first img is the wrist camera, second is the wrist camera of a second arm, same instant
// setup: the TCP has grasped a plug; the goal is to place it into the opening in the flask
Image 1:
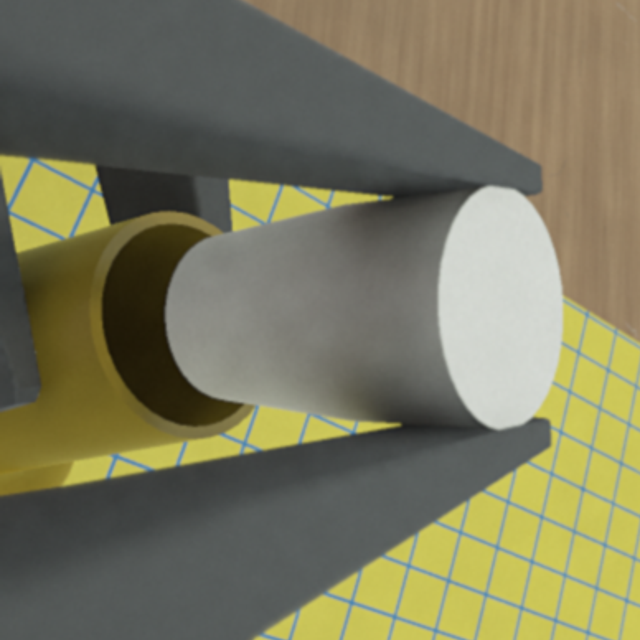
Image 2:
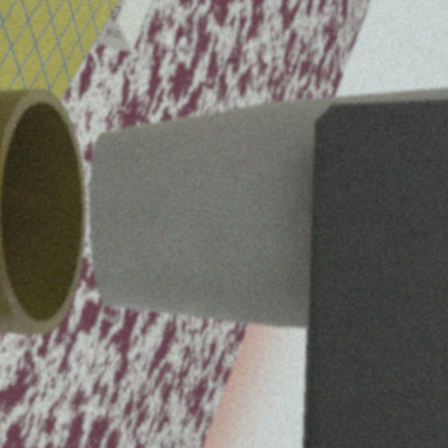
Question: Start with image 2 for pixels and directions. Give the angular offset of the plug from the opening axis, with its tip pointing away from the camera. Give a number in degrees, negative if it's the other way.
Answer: -8

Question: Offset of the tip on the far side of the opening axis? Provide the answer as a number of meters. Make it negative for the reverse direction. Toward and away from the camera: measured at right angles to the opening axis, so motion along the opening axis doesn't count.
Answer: 0.000

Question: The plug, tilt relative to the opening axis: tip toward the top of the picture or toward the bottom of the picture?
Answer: Down

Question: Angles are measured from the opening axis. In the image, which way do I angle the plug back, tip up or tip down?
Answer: Tip up

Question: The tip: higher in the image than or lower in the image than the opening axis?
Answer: Lower

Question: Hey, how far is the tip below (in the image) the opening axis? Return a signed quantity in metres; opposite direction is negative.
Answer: 0.001

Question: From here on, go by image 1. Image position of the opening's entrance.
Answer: [190, 324]

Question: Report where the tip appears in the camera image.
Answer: [229, 317]

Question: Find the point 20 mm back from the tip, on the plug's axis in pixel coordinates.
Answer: [375, 312]

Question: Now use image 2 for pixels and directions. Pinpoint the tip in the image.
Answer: [105, 218]

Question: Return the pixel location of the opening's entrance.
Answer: [45, 211]

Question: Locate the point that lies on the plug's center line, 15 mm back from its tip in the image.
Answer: [246, 215]

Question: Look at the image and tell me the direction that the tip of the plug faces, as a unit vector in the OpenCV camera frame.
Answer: [-0.98, 0.03, 0.19]

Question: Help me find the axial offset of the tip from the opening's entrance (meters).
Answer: 0.007 m

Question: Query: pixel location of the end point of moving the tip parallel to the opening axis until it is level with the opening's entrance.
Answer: [46, 218]

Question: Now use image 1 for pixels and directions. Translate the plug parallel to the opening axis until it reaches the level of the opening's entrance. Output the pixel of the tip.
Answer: [185, 327]
